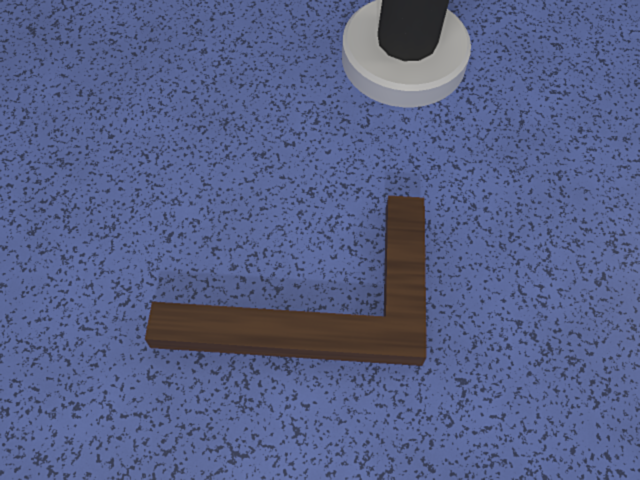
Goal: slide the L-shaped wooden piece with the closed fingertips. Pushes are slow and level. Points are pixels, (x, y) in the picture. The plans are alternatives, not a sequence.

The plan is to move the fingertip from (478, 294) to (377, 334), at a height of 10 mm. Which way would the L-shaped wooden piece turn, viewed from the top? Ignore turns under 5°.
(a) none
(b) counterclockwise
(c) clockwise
c

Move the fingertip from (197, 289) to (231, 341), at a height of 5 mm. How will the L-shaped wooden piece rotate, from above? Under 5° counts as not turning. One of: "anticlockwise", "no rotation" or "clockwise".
anticlockwise

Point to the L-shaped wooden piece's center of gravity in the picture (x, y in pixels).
(328, 307)
